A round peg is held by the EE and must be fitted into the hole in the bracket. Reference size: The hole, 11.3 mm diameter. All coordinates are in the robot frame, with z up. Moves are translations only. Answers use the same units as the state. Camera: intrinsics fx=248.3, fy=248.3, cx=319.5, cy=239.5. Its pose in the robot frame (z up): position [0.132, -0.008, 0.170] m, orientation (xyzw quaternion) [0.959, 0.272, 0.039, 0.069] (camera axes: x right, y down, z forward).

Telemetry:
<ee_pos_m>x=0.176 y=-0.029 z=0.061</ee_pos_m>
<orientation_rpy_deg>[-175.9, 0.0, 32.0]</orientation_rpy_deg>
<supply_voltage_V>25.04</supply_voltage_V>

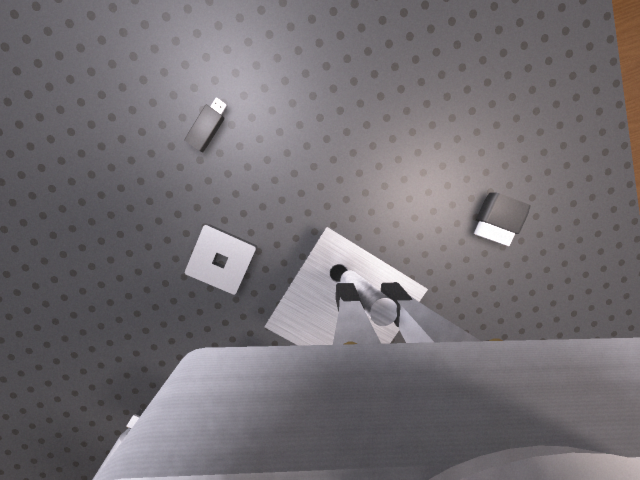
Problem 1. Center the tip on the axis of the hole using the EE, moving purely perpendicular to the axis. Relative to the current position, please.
x=-0.004 y=-0.002 z=0.000
